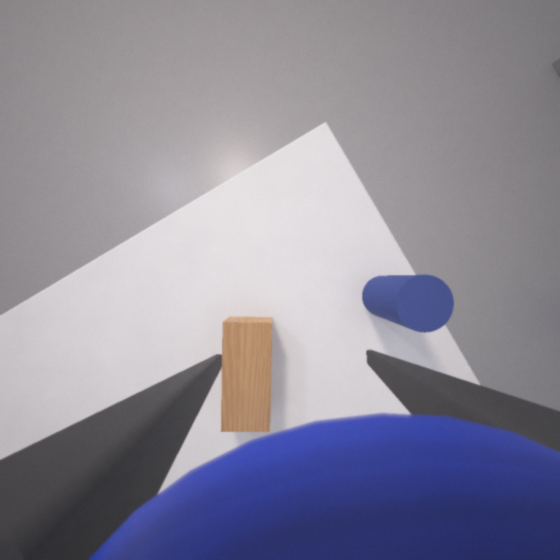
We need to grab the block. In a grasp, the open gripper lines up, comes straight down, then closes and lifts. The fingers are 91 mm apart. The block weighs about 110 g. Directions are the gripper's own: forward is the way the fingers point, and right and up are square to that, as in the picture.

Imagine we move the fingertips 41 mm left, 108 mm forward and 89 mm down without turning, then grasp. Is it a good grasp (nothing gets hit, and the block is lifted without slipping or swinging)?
Yes

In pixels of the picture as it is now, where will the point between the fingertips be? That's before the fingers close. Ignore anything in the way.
(250, 410)

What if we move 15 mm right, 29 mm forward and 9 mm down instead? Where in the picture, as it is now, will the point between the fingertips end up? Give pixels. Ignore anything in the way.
(312, 357)

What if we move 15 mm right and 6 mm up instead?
(318, 348)

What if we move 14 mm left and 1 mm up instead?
(272, 357)

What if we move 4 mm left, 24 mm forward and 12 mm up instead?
(285, 332)
